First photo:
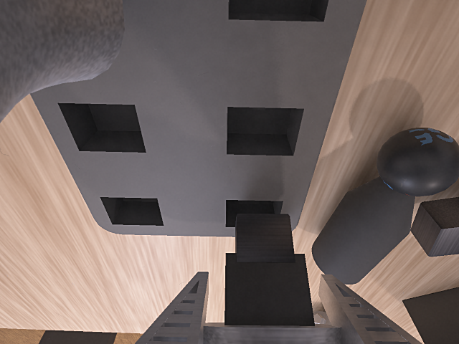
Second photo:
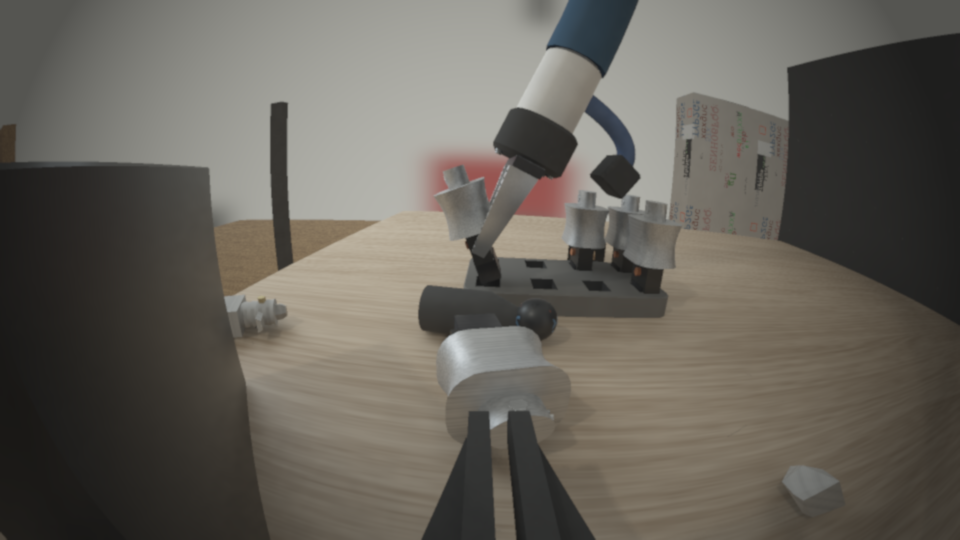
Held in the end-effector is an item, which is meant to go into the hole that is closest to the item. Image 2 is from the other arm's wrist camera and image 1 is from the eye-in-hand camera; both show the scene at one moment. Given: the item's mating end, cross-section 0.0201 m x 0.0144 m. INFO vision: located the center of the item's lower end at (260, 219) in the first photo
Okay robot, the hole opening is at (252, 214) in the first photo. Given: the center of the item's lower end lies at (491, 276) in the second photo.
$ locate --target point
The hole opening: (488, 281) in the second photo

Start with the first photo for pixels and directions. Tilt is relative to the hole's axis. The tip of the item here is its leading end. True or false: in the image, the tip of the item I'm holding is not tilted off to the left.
True

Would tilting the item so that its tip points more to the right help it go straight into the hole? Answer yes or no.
no

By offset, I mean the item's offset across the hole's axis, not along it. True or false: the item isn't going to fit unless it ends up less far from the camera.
False

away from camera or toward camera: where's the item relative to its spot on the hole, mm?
toward camera, 2 mm

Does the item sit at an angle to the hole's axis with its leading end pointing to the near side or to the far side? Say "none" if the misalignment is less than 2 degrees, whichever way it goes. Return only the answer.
Near side

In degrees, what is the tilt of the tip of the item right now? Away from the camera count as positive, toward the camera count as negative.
-21°

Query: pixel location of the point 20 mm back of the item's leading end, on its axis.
(263, 273)

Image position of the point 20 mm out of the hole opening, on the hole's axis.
(256, 257)

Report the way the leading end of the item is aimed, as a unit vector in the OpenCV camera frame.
[0.01, -0.87, 0.50]

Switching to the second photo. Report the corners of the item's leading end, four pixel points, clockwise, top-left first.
(482, 275), (500, 269), (501, 278), (482, 284)

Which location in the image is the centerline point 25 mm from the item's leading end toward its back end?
(479, 243)

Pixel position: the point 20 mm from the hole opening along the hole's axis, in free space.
(489, 253)

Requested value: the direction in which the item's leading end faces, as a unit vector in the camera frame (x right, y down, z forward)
[0.33, 0.91, 0.27]

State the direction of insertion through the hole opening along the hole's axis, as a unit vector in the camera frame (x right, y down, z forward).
[-0.03, 0.96, 0.29]

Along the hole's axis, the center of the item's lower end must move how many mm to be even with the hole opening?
4 mm

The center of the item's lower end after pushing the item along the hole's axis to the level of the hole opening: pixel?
(491, 282)

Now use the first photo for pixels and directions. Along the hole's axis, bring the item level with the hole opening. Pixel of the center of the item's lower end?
(259, 211)
